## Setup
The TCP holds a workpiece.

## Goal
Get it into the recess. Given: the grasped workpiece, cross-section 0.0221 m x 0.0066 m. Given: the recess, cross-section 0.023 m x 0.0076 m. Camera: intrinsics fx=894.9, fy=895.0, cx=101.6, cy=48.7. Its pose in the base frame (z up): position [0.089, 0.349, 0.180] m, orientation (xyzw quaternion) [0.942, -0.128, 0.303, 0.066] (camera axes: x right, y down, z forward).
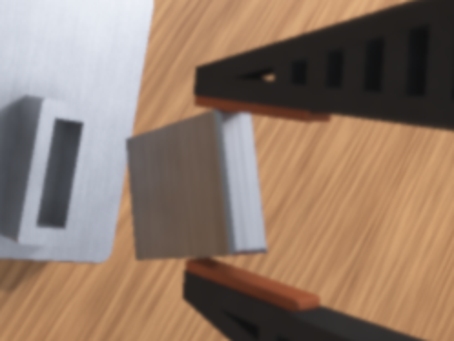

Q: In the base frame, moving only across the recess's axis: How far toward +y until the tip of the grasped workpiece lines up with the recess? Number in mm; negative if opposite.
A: 0.0

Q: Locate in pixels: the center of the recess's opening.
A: (60, 173)

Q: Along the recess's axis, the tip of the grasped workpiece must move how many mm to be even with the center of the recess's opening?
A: 28.4 mm

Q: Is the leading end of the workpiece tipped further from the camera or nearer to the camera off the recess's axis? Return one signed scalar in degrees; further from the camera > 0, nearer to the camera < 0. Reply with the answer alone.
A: 16.7

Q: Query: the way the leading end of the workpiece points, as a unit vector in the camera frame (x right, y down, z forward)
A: [-0.39, 0.23, 0.89]

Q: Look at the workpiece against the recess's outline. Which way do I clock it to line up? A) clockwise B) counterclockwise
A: A

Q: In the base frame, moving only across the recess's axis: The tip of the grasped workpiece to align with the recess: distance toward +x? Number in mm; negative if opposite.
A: -0.1

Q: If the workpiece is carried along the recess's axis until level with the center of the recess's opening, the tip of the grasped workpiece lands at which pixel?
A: (60, 173)

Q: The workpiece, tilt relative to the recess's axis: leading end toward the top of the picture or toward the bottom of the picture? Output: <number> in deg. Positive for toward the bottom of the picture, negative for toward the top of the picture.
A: 11.4

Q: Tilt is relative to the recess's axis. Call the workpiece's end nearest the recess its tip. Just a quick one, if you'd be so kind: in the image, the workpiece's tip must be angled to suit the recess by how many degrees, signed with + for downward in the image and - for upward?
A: -11.4°

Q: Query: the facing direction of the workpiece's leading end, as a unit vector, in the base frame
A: [0.12, -0.32, -0.94]

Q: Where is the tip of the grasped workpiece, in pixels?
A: (144, 198)

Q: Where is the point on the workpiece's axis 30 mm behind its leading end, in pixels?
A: (228, 182)

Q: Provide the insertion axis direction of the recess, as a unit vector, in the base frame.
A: [0.00, 0.00, -1.00]

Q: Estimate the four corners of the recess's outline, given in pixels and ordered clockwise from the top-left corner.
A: (54, 117), (83, 122), (65, 229), (35, 227)
